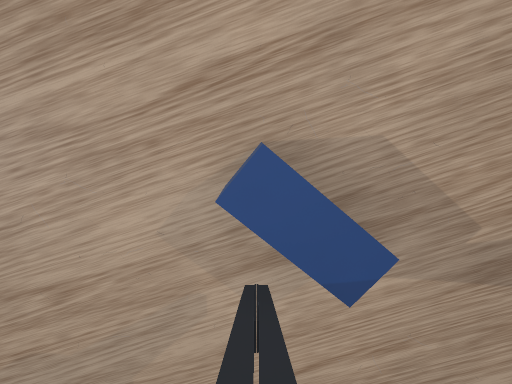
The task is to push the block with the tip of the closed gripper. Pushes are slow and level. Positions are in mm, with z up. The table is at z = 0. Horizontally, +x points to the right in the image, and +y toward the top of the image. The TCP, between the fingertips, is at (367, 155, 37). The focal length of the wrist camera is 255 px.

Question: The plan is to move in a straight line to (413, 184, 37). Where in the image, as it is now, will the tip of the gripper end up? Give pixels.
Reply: (340, 250)

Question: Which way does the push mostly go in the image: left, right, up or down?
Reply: right

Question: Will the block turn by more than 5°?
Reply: Yes.
